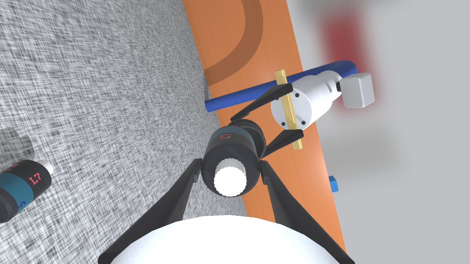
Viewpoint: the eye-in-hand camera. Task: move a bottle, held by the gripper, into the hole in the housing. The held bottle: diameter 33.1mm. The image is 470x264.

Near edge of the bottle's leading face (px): [225, 128]
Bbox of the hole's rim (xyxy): [226, 127, 263, 164]

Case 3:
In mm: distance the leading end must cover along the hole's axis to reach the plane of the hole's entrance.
Hard to tell from this far: roughly 38 to 62 mm. A closer look would settle it.
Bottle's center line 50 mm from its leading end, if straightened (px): [237, 175]
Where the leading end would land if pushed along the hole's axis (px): [228, 132]
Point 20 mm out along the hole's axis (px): [247, 153]
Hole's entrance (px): [245, 146]
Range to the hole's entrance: 22.9 cm
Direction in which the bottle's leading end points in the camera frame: [0.00, -0.26, 0.97]

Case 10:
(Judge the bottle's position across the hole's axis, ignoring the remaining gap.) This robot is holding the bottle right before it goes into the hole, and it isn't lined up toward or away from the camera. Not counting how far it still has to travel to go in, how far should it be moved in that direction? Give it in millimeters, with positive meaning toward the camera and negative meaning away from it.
-16.7 mm

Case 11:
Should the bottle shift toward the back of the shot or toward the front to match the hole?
Toward the back

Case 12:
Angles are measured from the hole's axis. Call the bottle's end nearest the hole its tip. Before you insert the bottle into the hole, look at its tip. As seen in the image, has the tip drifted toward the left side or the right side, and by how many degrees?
The right side, 4.1 degrees

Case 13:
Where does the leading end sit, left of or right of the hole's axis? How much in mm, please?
Left, 10.7 mm

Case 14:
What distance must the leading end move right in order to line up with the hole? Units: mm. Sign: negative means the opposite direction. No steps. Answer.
+10.7
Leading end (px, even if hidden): [231, 147]
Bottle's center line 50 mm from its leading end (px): [230, 176]
